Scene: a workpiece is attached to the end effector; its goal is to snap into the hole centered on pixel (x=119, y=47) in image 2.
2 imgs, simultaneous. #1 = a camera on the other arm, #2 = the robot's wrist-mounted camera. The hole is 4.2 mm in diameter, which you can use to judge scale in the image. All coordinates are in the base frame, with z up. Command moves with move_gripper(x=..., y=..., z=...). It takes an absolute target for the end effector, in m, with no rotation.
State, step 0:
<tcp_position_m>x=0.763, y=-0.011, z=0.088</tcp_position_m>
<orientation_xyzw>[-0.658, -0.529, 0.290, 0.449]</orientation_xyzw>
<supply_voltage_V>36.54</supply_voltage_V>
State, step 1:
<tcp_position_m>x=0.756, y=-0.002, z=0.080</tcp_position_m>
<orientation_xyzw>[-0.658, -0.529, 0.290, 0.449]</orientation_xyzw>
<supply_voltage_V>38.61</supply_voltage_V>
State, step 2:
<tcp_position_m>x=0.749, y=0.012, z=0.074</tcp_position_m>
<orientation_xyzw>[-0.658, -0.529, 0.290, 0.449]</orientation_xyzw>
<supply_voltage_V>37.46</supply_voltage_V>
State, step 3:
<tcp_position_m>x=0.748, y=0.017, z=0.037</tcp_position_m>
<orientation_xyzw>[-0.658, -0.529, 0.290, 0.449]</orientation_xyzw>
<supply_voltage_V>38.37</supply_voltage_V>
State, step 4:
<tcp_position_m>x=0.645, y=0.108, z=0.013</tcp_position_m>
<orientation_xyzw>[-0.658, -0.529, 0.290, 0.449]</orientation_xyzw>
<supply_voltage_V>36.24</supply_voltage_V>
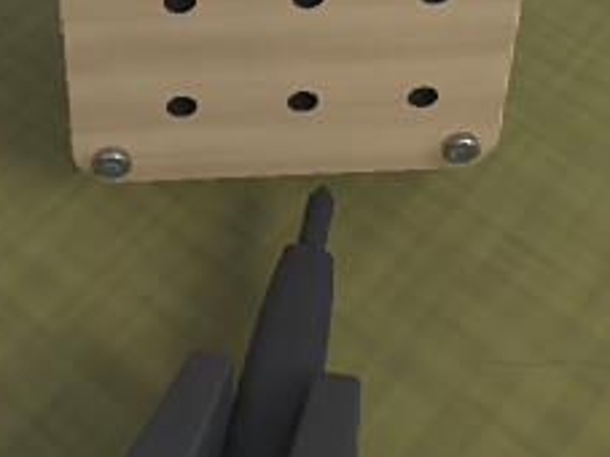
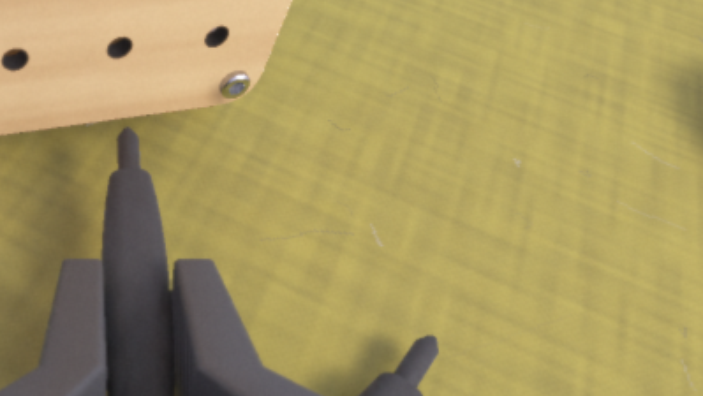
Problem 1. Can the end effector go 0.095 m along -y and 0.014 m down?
move_gripper(x=0.645, y=0.013, z=-0.001)
